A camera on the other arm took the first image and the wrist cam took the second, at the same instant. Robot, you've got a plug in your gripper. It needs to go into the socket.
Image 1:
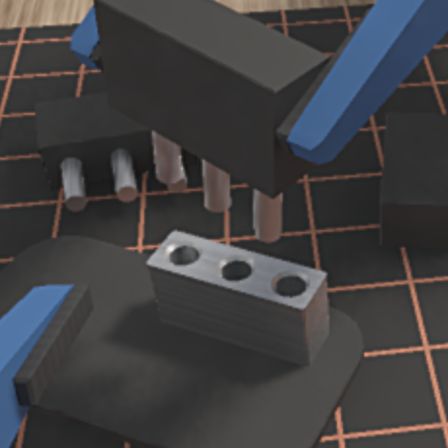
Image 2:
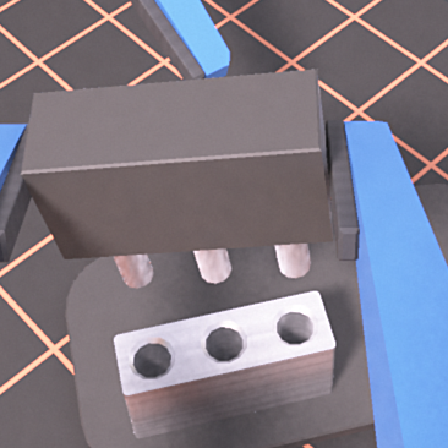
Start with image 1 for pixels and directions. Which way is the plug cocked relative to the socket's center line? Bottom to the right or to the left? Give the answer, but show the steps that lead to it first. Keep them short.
Bottom at (217, 203)
30 mm back along its center line: (210, 62)
If it were straight, that would be at (194, 57)
The difference has a component of 15.8 px to the right
At about 6.32 px/mm, that's 15.8 / 6.32 = 2.5 mm
Its top leans asin(2.5 / 30) = 5° that way, so its bottom points to the left
Answer: Left
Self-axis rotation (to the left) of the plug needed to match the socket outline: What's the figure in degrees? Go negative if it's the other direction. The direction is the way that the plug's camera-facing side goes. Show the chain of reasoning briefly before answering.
Across its bottom, its midline runs from (161, 170) to (277, 238)
Matched to the socket, that would run from (149, 179) to (287, 228)
So it's rolled about 13° to the left
Answer: -13
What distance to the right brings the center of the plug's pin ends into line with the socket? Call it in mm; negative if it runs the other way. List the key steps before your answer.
Bottom at (217, 203), socket at (236, 268)
Gap along the axis ≈ 18.3 mm
Pushed straight in, it lands at (229, 275)
Its miss has a component of 7.9 px to the left
Scale that way ≈ 5.11 px/mm
Offset = 7.9 / 5.11 = 1.5 mm
Answer: 1.5
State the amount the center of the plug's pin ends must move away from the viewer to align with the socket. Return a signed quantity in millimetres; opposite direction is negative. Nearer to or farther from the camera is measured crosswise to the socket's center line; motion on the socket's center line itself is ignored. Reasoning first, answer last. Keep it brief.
Image 1: bottom at (217, 203), socket at (236, 268)
Image 2: bottom at (215, 269), socket at (224, 341)
Let g be the gap along the axis, d the offset away from image 1's camera, and s the offset to the right in image 1
s ≈ -1.6 mm
In image 1 it looks 12.2 mm out along the axis: 0.74 g + 0.67 d = 12.2
In image 2 it looks 10.8 mm out along the axis: 0.47 g - 0.66 d - 0.58 s = 10.8
Solving: g = 18.3 mm, d = -2.0 mm
Answer: 2.0
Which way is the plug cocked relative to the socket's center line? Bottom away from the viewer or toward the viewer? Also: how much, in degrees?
Away, 3°
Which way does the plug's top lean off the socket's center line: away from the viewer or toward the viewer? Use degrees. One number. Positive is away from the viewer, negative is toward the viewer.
-3
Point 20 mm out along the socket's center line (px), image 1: (223, 188)
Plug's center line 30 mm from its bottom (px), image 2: (180, 151)
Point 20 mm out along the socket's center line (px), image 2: (217, 277)
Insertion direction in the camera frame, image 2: [0.04, 0.63, 0.77]
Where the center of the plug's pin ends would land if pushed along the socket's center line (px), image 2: (222, 328)
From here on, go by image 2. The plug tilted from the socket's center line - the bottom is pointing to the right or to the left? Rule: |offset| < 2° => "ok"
Right
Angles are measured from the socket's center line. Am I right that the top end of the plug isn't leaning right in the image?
Yes
